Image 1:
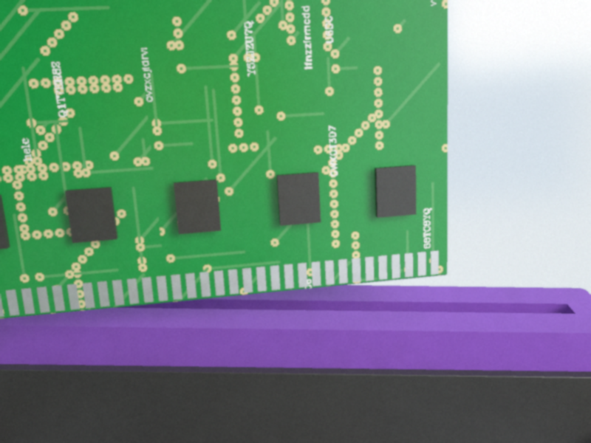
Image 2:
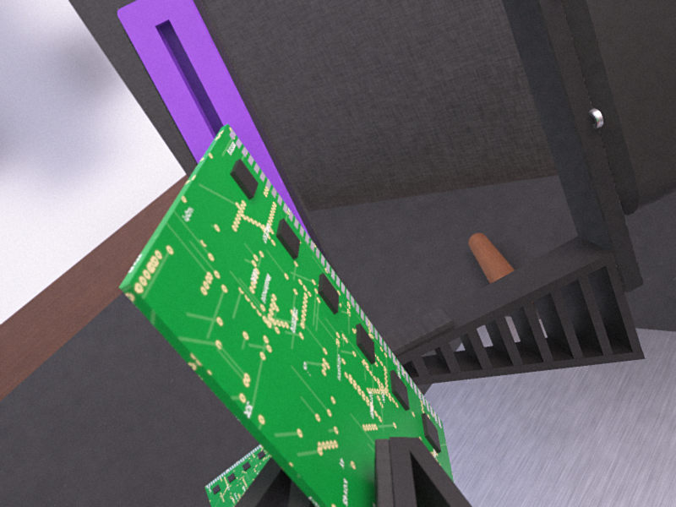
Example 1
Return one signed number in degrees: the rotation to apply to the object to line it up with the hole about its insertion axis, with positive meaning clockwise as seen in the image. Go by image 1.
8

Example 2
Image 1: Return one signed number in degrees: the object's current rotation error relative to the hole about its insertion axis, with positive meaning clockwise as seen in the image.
-8

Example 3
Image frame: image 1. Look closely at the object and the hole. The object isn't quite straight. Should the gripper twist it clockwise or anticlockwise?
clockwise

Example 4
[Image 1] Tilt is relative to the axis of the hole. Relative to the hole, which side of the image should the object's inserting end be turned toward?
Left

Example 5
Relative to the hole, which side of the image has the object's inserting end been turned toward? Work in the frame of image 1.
Right

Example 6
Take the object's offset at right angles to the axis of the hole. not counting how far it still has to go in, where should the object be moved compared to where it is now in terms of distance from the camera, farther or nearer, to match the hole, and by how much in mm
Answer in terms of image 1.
farther, 6.1 mm

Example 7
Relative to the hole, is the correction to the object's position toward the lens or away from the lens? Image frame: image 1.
Away from the lens

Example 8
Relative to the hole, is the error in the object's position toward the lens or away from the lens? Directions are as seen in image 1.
Toward the lens

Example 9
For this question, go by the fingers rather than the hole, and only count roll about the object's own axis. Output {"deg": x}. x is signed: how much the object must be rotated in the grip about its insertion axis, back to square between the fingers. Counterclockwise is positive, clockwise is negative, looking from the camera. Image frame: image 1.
{"deg": -31}

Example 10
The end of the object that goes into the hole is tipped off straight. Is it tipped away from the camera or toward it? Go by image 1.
toward

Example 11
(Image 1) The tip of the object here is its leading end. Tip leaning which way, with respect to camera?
Toward the camera.

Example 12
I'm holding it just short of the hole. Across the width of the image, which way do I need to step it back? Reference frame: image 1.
To the right.
